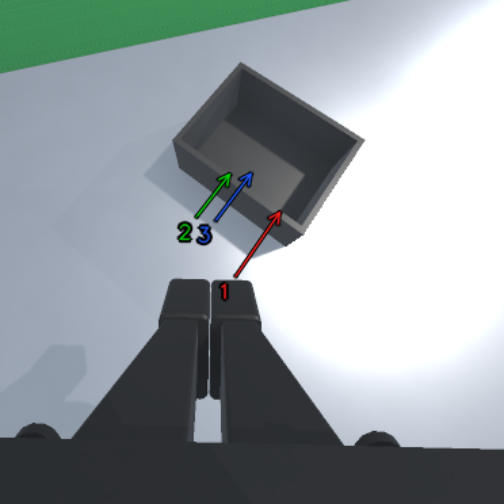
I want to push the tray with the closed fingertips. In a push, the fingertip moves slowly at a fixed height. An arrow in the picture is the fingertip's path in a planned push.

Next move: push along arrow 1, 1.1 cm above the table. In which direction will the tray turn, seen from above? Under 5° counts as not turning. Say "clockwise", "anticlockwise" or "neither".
anticlockwise
